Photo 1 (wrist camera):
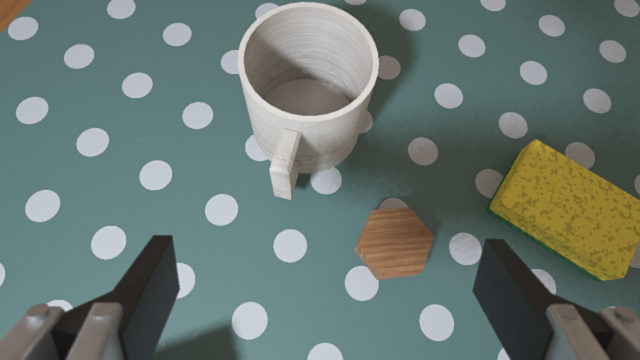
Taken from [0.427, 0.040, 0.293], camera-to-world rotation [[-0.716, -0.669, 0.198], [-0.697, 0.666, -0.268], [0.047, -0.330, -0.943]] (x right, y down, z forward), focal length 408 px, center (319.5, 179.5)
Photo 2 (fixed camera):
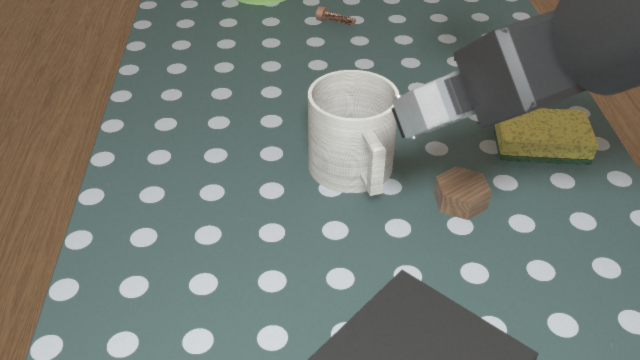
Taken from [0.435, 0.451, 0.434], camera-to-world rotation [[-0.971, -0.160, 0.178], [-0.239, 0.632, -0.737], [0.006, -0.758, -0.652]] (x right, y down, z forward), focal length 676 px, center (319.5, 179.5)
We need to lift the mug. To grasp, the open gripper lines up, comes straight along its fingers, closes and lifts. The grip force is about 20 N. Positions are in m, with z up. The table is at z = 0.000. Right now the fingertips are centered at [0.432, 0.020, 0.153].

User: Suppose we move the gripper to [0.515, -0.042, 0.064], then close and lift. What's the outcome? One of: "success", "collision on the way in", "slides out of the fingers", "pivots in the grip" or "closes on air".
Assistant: success

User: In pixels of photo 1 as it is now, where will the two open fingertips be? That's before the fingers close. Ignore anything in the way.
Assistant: [210, 116] and [374, 120]

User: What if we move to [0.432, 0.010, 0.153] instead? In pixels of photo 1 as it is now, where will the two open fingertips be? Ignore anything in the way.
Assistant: [200, 241] and [495, 245]

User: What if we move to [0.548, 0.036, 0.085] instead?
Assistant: [50, 148] and [242, 152]
